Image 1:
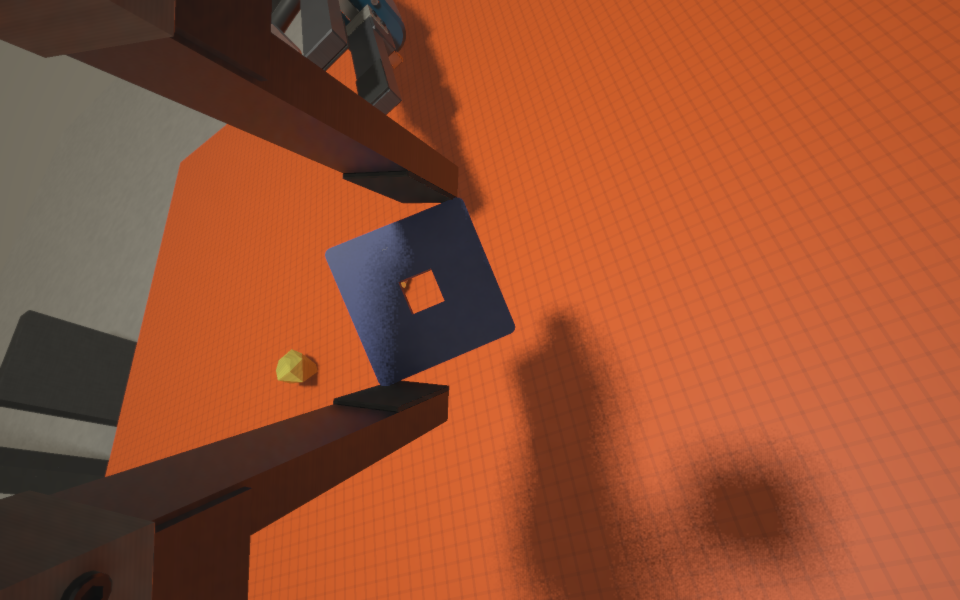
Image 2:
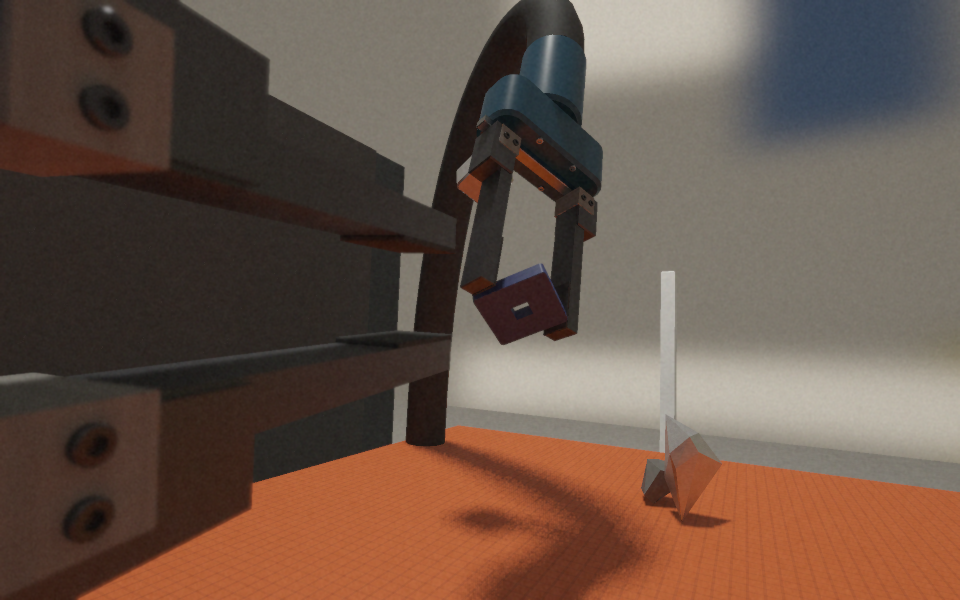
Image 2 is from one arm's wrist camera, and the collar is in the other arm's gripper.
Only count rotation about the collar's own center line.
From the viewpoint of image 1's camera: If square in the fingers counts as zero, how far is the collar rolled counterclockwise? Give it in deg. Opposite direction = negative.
+25
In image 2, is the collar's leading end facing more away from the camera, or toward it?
toward
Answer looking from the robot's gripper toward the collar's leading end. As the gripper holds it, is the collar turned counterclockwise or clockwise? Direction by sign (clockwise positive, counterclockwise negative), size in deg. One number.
-25
